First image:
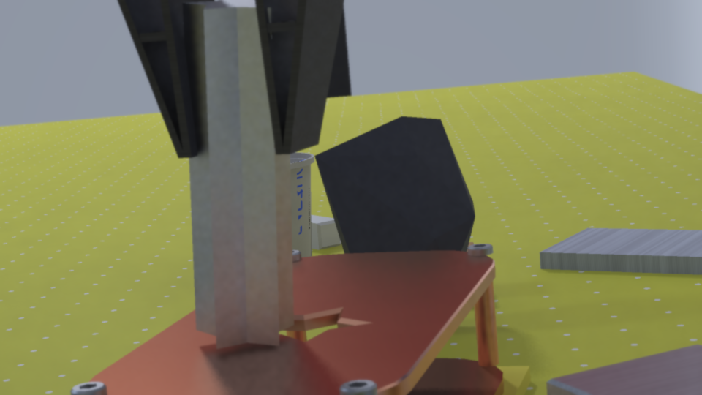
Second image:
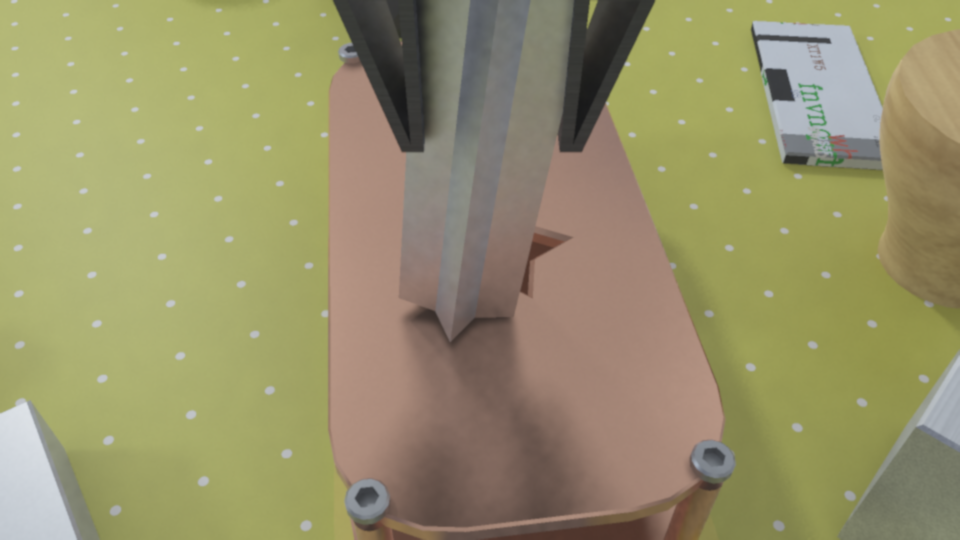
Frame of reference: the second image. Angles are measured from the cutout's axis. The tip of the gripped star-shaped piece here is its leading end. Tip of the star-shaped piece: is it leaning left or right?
Left.
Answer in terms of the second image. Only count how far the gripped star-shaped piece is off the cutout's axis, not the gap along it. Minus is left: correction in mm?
6 mm
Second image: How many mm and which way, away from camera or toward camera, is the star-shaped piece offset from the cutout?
13 mm toward the camera.
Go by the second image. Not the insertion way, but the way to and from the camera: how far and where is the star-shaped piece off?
13 mm too close to the camera
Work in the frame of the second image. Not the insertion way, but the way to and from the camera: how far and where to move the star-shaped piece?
13 mm farther from the camera
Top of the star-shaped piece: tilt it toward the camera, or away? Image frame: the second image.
Away
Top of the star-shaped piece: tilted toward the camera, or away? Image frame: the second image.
Toward
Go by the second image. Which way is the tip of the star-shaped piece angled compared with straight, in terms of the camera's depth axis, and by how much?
Away from the camera, 4°
